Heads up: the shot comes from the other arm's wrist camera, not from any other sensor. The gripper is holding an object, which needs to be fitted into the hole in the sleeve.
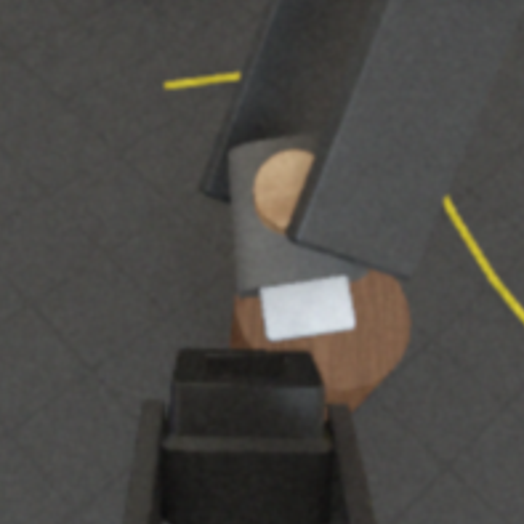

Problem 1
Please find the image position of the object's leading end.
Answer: (308, 334)

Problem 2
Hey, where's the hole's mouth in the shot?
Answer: (246, 364)

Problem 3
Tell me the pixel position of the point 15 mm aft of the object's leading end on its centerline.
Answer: (293, 237)

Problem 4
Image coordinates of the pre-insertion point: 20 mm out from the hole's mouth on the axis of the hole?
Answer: (249, 246)

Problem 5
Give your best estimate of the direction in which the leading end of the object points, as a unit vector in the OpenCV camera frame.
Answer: [0.15, 0.98, -0.10]

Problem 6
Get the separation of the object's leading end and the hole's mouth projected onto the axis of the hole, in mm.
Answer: 8.1

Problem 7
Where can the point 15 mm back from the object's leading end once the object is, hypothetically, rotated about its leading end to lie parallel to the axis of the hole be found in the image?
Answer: (312, 236)

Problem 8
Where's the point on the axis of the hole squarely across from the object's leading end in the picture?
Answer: (247, 317)

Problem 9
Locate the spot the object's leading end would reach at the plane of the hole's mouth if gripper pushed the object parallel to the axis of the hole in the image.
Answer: (307, 387)

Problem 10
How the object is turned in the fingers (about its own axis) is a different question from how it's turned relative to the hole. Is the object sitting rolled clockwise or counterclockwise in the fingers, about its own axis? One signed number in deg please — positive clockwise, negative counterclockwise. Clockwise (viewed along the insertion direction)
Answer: 23.2

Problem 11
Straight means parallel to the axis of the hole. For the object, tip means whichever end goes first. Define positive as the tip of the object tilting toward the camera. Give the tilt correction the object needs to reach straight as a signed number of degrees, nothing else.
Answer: -13.6

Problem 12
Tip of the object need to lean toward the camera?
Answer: No

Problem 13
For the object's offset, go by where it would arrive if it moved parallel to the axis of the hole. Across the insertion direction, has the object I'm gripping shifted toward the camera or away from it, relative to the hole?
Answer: It has shifted toward the camera.

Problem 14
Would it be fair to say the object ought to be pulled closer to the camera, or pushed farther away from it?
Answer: pushed

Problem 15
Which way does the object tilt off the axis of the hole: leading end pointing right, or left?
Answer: right

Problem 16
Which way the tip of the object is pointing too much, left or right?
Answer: It points too much to the right.
